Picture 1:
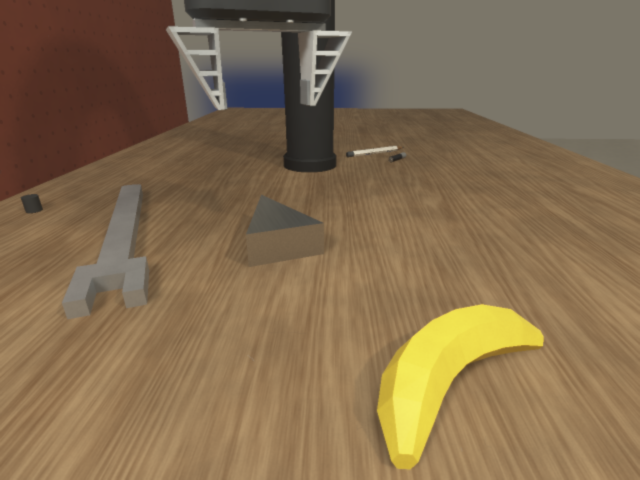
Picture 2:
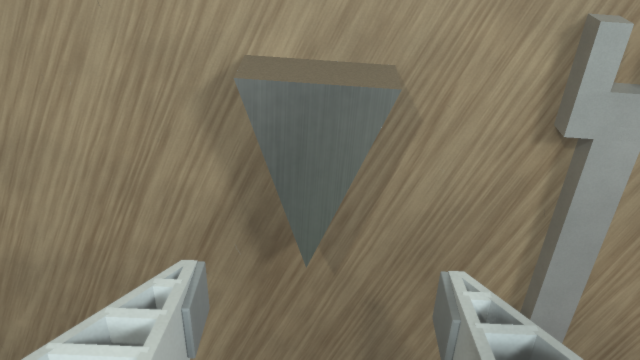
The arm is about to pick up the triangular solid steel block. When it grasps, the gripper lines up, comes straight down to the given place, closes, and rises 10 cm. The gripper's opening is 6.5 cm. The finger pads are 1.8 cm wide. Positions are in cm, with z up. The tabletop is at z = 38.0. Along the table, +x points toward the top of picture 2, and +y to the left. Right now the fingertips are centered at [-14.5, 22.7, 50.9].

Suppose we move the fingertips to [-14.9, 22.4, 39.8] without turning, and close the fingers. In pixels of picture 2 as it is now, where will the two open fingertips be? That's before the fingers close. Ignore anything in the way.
[263, 131] and [403, 137]

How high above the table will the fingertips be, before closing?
1.8 cm

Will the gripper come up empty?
Yes.

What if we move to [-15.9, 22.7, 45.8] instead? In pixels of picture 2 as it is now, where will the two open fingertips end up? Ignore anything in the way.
[239, 222] and [411, 229]

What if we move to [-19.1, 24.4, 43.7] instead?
[212, 254] and [359, 261]

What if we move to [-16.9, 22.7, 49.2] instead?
[226, 305] and [420, 314]

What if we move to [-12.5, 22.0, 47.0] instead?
[248, 160] and [446, 167]

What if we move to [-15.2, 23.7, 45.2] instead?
[214, 199] and [384, 205]

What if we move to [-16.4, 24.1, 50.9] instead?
[169, 333] and [383, 342]

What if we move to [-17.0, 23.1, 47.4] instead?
[222, 272] and [401, 279]
